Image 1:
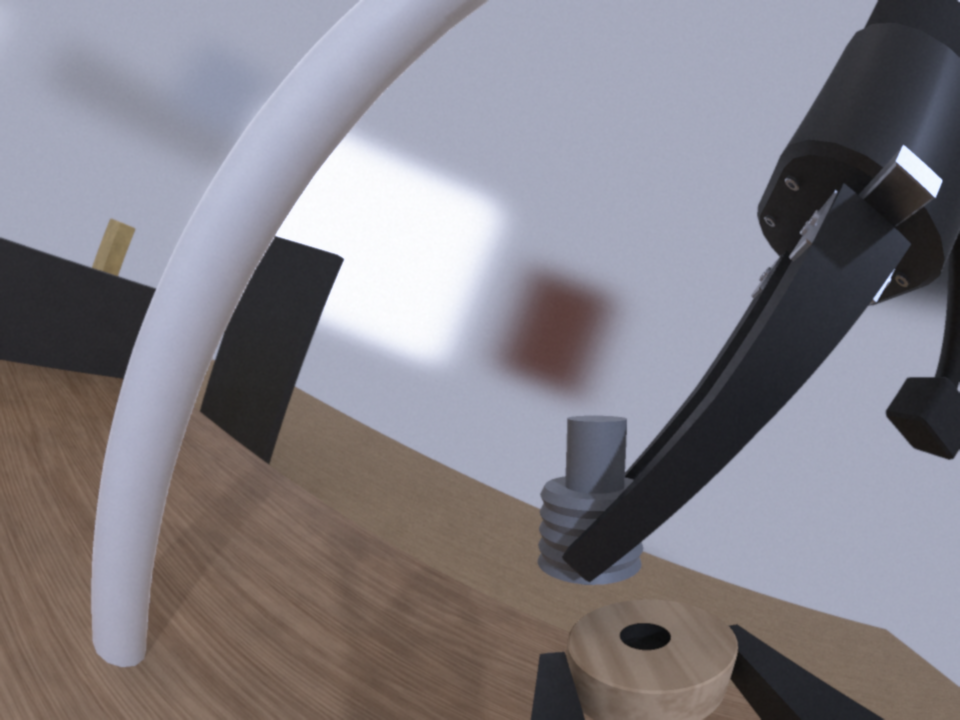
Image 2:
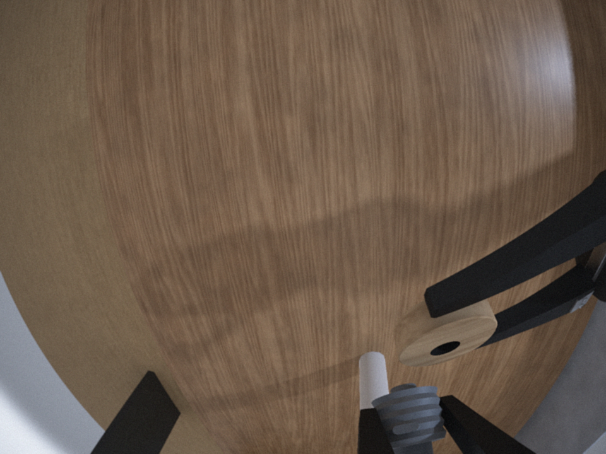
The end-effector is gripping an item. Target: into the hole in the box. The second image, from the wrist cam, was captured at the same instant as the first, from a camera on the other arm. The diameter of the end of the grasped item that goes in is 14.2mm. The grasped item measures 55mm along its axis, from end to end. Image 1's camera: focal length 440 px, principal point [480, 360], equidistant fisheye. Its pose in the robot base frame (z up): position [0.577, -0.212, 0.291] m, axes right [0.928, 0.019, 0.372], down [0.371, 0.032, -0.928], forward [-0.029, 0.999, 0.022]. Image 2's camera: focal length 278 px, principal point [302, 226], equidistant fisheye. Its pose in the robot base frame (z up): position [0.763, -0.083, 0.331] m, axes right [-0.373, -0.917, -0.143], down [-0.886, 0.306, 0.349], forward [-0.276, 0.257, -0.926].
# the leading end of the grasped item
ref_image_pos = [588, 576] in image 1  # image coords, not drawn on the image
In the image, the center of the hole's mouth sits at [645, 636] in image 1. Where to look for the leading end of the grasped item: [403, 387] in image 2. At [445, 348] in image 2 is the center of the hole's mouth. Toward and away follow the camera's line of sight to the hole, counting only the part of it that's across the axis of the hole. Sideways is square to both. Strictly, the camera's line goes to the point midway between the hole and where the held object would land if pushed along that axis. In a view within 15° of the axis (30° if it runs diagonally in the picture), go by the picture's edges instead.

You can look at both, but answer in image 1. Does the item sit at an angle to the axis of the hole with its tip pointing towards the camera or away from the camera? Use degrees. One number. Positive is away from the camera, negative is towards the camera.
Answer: 0
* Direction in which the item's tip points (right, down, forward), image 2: [-0.01, -0.65, 0.76]
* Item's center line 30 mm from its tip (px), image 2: [411, 440]
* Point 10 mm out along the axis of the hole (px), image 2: [450, 366]
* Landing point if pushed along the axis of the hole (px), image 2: [399, 369]
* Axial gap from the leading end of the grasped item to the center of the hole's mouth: 10.5 mm
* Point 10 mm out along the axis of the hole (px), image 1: [649, 609]
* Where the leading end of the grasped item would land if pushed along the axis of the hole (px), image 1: [586, 602]

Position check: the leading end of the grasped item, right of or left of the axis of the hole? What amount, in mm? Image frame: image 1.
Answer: Left, 20.9 mm

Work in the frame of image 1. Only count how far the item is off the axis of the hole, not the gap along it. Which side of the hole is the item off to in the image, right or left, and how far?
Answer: Left, 20.9 mm

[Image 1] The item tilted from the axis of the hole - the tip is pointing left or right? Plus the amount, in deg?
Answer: 0°

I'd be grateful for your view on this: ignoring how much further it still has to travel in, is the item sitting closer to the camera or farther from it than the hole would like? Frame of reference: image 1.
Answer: farther

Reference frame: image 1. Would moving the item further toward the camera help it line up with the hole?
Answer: Yes
